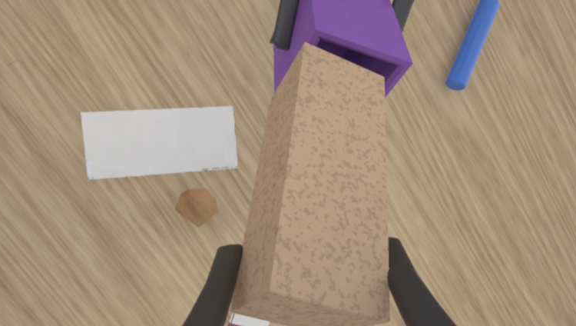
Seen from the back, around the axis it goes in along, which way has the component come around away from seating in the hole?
Clockwise
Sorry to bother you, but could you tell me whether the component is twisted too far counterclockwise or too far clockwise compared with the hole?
Clockwise
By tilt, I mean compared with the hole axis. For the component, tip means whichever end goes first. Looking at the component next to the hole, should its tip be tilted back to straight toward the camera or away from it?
Its tip should be tilted back away from the camera.
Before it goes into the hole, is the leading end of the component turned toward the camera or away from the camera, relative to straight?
toward
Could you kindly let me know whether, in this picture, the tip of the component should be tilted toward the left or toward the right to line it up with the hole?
The tip should be tilted toward the left.
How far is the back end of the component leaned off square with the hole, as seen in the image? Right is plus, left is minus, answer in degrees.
-9.1°
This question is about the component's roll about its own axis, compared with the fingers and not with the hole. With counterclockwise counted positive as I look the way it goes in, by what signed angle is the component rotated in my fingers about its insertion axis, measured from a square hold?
-28.1°
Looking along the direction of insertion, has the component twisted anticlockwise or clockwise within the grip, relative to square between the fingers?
clockwise
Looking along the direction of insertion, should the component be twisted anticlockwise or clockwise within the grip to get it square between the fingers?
anticlockwise
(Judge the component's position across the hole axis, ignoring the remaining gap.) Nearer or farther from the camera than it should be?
nearer
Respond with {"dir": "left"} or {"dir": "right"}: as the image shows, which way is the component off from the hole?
{"dir": "left"}
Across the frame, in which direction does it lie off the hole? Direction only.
left
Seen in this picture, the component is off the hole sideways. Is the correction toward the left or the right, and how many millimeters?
Toward the right, 5.6 mm
